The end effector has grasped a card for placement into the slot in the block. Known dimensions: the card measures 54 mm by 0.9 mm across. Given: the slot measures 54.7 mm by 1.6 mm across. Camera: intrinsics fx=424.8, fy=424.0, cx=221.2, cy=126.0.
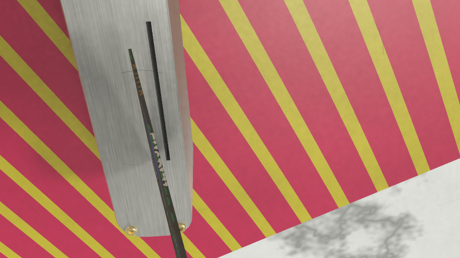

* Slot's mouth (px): [159, 98]
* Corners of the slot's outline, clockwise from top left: [146, 23], [151, 23], [170, 158], [165, 158]
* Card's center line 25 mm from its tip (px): [158, 173]
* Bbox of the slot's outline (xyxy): [146, 23, 170, 158]
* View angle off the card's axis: 46 deg
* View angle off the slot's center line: 30 deg
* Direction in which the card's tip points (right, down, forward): [-0.30, -0.72, 0.62]
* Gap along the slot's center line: 8 mm
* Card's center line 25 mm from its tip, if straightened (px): [133, 160]
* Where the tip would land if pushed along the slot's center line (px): [145, 100]

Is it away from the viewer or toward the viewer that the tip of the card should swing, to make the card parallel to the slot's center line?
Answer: Away

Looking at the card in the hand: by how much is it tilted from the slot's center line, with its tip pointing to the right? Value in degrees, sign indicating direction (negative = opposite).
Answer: -18

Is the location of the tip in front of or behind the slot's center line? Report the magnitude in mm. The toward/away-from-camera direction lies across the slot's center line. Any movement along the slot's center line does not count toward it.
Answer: Behind, 2 mm

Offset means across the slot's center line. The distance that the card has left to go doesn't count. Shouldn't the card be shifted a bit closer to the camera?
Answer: Yes

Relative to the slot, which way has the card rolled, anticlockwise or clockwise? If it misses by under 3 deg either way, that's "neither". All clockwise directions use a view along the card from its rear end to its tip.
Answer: neither
